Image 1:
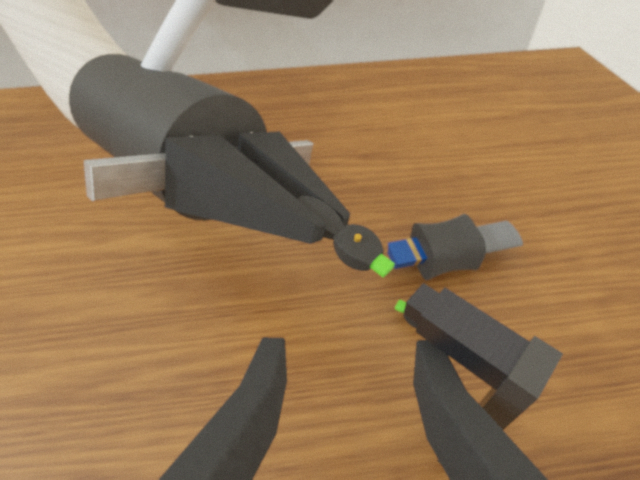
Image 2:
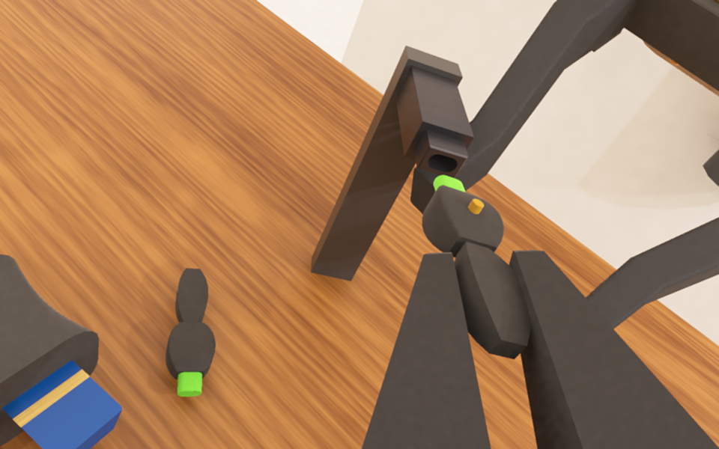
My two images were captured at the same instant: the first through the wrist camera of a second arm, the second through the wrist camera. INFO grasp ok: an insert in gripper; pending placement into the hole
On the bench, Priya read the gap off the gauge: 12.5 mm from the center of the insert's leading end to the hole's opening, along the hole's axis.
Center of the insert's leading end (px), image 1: (389, 270)
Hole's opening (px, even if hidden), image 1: (412, 298)
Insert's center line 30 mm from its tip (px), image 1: (329, 225)
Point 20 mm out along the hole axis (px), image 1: (368, 268)
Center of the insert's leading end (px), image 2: (447, 183)
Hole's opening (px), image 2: (442, 163)
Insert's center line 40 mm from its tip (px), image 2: (494, 313)
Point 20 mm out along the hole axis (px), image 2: (455, 216)
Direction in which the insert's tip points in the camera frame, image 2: [-0.06, -0.61, 0.79]
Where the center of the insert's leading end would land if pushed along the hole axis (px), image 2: (440, 152)
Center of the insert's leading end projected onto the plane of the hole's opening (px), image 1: (417, 289)
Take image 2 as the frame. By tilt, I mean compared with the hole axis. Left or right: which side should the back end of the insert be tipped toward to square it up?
Left
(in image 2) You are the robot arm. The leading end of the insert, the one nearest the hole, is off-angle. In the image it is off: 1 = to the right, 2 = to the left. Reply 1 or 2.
2
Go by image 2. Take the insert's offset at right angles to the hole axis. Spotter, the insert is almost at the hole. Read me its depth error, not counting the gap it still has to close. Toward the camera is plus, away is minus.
+3.7 mm
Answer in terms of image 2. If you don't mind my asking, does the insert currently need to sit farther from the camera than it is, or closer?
farther
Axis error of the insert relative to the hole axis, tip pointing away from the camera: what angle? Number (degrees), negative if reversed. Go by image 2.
5.1
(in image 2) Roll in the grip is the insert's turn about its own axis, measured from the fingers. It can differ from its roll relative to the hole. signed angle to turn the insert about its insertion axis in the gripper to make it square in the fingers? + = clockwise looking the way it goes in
-25.5°
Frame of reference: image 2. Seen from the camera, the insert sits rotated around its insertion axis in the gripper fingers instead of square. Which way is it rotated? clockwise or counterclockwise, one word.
clockwise
